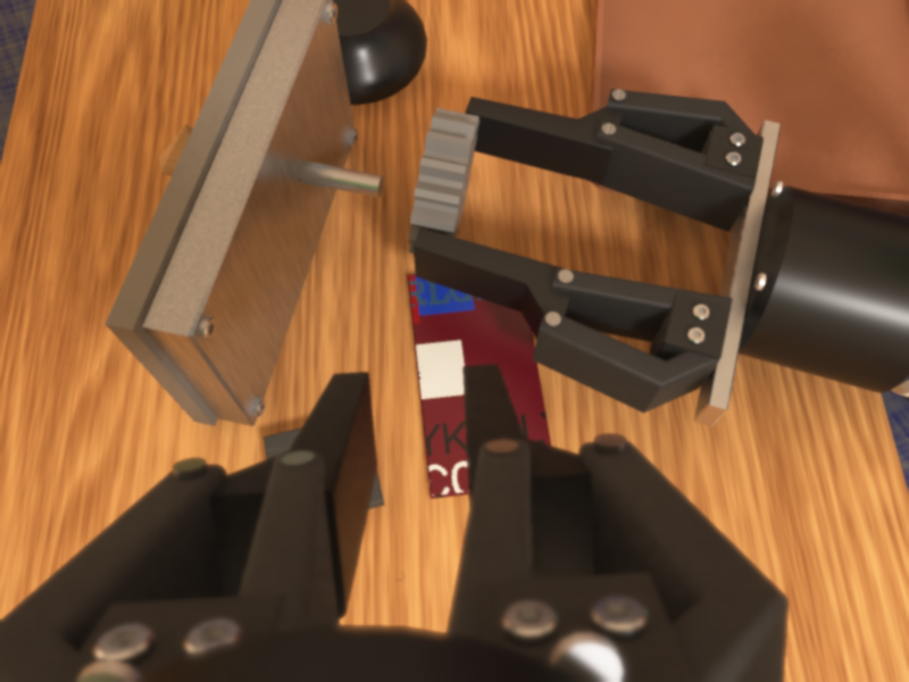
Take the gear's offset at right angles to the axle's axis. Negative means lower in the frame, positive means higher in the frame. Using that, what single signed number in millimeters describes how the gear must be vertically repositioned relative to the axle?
-4.3 mm

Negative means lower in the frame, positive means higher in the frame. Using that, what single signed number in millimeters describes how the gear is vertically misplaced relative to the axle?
+4.3 mm

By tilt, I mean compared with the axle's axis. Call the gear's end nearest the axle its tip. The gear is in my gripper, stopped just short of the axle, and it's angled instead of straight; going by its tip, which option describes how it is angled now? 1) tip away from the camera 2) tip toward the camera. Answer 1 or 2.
2

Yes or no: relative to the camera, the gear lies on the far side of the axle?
Yes
